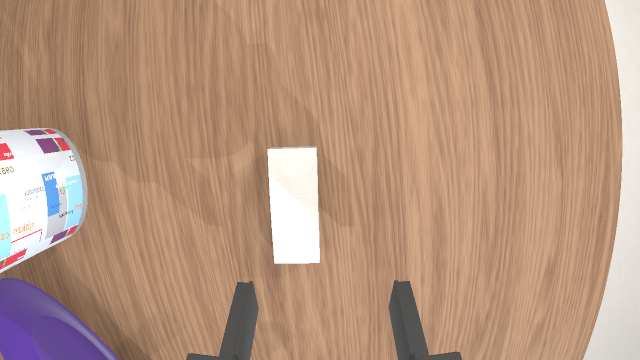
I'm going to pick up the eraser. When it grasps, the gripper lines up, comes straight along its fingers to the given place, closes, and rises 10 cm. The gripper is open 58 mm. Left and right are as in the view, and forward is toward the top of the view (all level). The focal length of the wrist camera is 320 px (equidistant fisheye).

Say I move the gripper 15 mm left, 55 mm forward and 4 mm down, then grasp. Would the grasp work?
No
